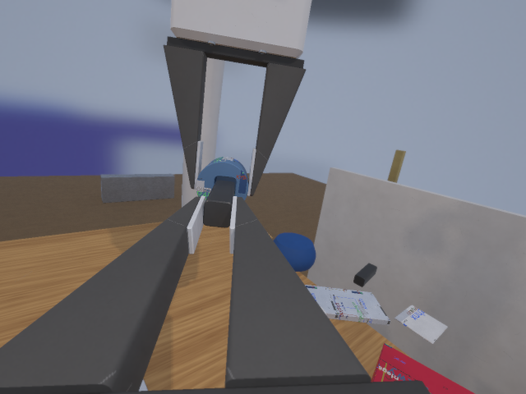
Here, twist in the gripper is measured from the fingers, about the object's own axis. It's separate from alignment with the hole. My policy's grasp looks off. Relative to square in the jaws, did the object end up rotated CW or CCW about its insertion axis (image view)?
CW
